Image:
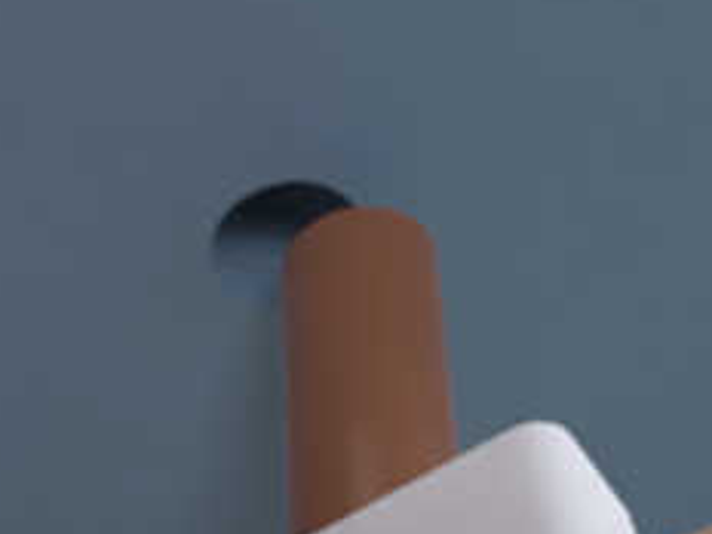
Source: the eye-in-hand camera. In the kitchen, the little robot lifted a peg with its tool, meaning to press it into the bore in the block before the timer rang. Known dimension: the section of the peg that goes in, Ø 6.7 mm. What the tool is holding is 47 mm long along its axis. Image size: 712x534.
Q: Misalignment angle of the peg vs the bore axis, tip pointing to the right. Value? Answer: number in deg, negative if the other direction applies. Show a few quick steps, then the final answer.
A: Tip at [358, 269]
10 mm back along its center line: [368, 425]
If it were straight, that would be at [377, 422]
The difference has a component of 9.3 px to the left
At about 25.48 px/mm, that's 9.3 / 25.48 = 0.4 mm
Its back end leans asin(0.4 / 10) = 2° that way, so its tip points to the right
Answer: 2
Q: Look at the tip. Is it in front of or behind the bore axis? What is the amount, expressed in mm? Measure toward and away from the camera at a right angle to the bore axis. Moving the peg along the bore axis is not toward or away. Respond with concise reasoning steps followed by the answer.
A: Tip at [358, 269], bore at [286, 245]
Gap along the axis ≈ 3.8 mm
Pushed straight in, it lands at [351, 217]
Its miss has a component of 15.3 px toward the viewer
Scale that way ≈ 17.65 px/mm
Offset = 15.3 / 17.65 = 0.9 mm
Answer: In front, 0.9 mm
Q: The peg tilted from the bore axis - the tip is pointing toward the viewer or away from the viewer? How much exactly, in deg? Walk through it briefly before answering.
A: Tip at [358, 269]
10 mm back along its center line: [368, 425]
If it were straight, that would be at [377, 422]
The difference has a component of 2.1 px away from the viewer
At about 17.79 px/mm, that's 2.1 / 17.79 = 0.1 mm
Its back end leans asin(0.1 / 10) = 1° that way, so its tip points toward the viewer
Answer: Toward, 1 degree
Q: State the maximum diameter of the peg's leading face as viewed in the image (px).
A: 159 px
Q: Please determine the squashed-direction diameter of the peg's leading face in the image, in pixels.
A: 118 px
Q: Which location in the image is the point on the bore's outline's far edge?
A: [293, 304]
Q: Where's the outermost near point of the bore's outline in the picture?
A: [278, 183]
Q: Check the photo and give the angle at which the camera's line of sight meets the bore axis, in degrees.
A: 38 degrees
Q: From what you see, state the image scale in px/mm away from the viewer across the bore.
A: 17.4
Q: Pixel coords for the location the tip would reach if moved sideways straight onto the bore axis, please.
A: [291, 296]
